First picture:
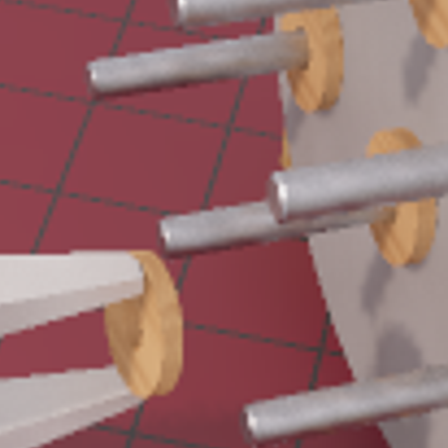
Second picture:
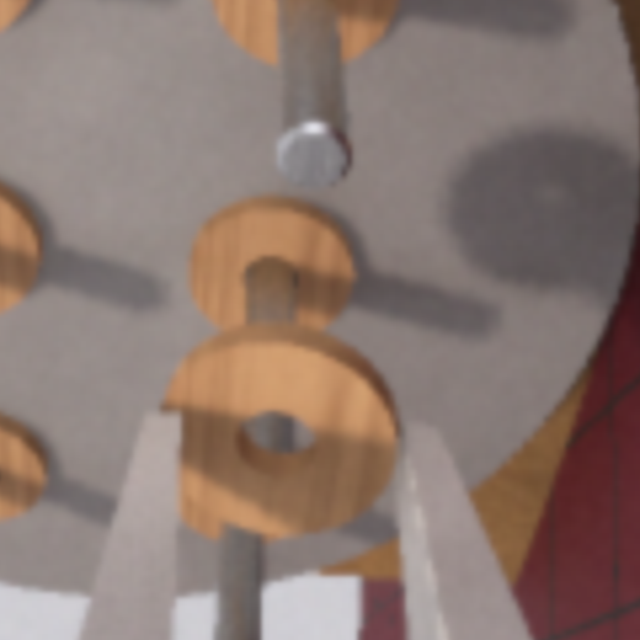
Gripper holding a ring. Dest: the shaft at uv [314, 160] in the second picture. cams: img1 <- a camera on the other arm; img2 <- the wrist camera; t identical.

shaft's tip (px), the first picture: (245, 427)
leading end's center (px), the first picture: (153, 322)
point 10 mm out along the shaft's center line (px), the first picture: (200, 437)
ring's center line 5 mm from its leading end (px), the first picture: (132, 325)
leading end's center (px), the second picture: (281, 421)
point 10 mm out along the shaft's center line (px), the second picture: (316, 204)
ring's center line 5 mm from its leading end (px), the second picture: (276, 444)
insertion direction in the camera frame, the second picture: [0.05, -0.58, 0.81]
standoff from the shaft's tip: 0.010 m
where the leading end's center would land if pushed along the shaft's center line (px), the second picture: (281, 373)
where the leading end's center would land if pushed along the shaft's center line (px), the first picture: (195, 314)
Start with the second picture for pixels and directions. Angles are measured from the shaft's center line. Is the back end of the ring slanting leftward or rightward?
It slants leftward.
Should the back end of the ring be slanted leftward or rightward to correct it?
It should be slanted rightward.
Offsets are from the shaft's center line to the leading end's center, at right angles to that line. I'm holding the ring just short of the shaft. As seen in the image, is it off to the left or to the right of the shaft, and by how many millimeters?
To the left, 5 mm
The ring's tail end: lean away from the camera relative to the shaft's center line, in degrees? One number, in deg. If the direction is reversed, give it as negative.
-6
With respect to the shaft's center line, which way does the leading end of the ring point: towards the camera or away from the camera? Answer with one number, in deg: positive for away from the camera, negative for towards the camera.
6
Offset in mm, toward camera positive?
-34 mm
